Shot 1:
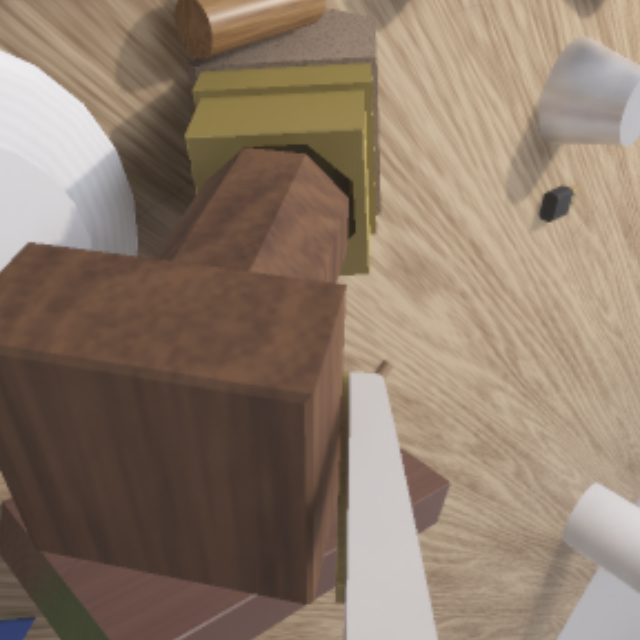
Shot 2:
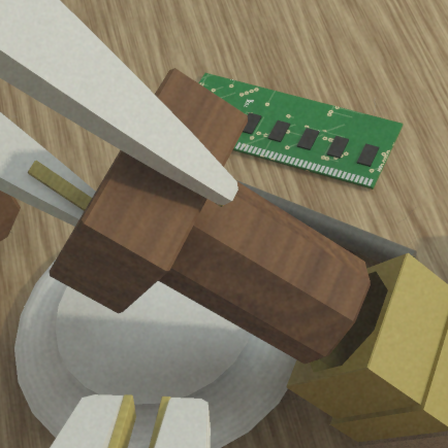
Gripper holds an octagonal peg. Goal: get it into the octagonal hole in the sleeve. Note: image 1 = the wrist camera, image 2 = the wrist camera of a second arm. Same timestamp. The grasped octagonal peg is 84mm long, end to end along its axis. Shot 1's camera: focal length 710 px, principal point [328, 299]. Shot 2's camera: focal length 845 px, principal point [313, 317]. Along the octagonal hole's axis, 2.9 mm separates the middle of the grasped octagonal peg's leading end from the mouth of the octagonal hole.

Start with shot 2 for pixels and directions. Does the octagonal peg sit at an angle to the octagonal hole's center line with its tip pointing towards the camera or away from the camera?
Towards
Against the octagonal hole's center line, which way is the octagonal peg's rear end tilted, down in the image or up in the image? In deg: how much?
Down, 4°
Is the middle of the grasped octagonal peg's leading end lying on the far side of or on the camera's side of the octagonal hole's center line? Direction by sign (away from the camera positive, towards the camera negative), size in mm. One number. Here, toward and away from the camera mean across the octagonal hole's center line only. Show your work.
Shot 2: tip at [337, 314], octagonal hole at [344, 321]
Shot 1: tip at [278, 213], octagonal hole at [283, 210]
Let g be the gap along the axis, d the offset away from shot 2's camera, and s the offset downward in shot 2
s ≈ -0.4 mm
In shot 2 it looks 3.1 mm out along the axis: 0.89 g + 0.46 d = 3.1
In shot 1 it looks -1.0 mm across the axis (right is positive): -0.96 d - 0.29 s = -1.0
Solving: g = 2.9 mm, d = 1.2 mm
Answer: 1.2
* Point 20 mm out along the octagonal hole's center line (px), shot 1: [275, 256]
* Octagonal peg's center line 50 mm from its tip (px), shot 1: [214, 347]
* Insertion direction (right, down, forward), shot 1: [0.04, -0.63, 0.78]
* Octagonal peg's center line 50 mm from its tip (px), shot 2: [205, 235]
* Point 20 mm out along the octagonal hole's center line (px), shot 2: [298, 288]
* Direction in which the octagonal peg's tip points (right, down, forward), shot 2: [0.82, 0.49, 0.29]
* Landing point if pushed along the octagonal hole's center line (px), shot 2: [344, 319]
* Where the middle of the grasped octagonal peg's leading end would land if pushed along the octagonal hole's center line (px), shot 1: [279, 207]
